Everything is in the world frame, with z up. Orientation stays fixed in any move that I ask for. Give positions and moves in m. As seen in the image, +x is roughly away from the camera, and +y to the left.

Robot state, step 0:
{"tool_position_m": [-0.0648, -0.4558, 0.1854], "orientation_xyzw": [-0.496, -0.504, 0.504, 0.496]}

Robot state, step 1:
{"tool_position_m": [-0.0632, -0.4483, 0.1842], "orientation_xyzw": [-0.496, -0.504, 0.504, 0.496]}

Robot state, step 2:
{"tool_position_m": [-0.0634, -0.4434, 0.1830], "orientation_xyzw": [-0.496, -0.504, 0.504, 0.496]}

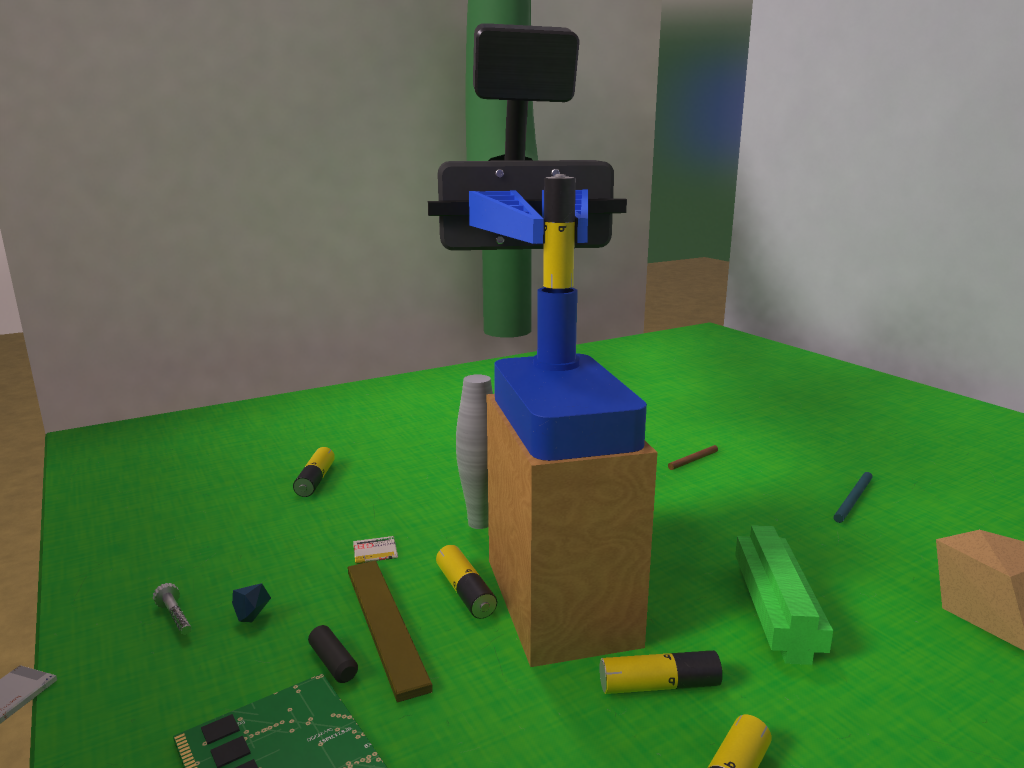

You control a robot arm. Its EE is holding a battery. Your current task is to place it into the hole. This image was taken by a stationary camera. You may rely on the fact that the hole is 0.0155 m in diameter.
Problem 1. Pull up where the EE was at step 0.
[-0.0648, -0.4558, 0.1854]
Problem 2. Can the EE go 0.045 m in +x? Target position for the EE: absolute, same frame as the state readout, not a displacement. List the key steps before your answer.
Now at [-0.0634, -0.4434, 0.1830]
Move by [0.0450, 0.0000, 0.0000]
x: -0.0634 + 0.0450 = -0.0184
y: -0.4434 + 0.0000 = -0.4434
z: 0.1830 + 0.0000 = 0.1830
So: [-0.0184, -0.4434, 0.1830]
